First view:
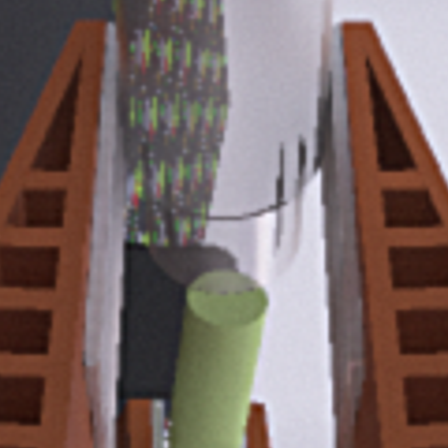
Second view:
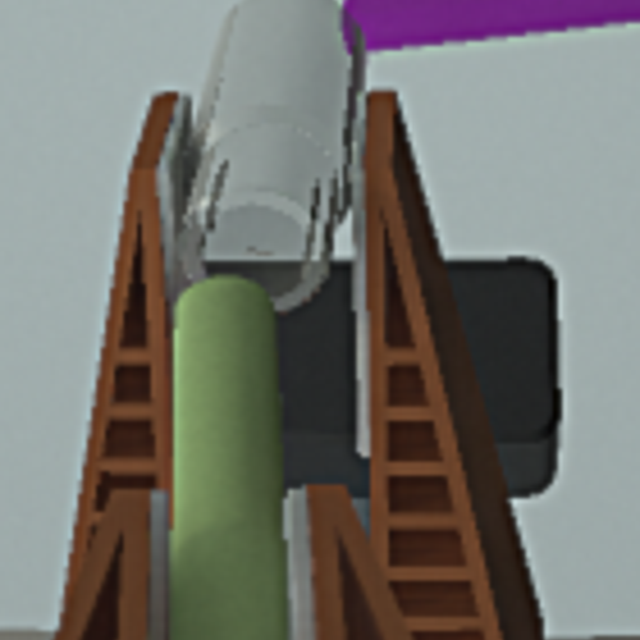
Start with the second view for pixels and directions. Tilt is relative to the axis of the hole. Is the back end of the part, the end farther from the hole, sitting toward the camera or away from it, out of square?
Away from it

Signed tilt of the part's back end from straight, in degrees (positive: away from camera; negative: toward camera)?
+9°

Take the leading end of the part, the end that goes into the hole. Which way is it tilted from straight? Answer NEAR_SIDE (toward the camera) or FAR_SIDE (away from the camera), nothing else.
NEAR_SIDE

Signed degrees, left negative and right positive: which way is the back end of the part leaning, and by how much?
+8°

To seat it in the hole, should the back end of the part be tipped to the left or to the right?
left

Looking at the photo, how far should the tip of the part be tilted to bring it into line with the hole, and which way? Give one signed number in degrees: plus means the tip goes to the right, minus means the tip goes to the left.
8°

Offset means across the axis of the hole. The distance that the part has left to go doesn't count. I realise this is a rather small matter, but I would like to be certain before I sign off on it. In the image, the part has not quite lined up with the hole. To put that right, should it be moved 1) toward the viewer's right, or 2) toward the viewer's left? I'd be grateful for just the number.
1

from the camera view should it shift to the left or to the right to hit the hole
to the right

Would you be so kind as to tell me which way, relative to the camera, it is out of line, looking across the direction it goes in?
Toward the camera

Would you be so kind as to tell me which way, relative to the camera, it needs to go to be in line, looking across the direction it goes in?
Away from the camera
